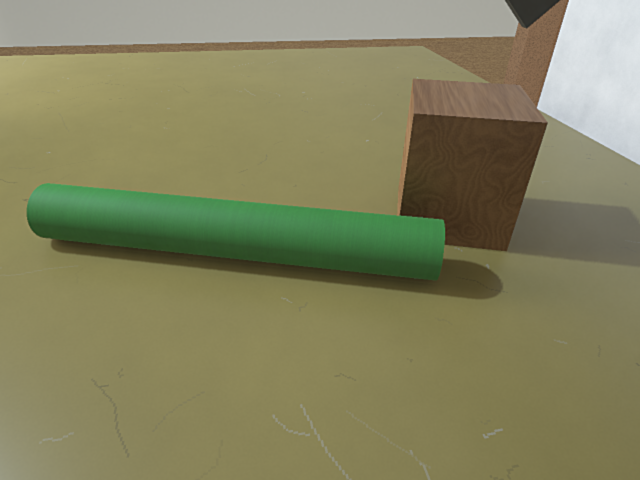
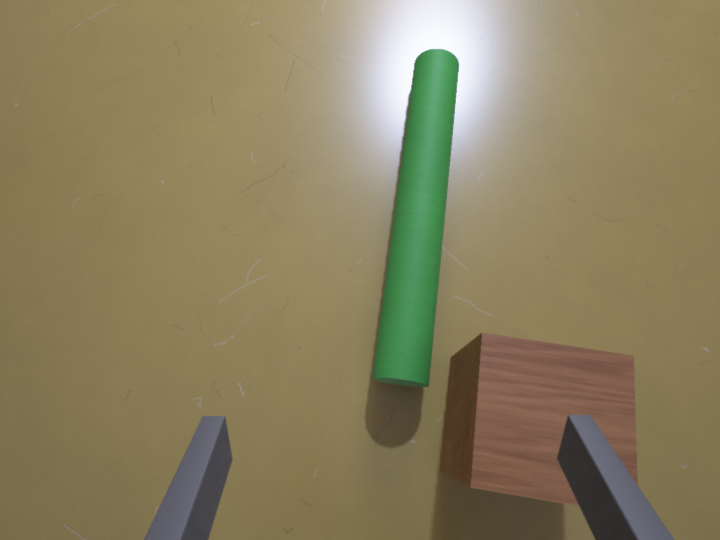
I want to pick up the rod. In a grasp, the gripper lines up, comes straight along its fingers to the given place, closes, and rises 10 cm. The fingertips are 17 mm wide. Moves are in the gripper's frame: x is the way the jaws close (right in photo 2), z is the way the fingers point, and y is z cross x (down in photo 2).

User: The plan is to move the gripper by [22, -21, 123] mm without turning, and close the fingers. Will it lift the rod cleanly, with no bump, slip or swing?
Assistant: No.
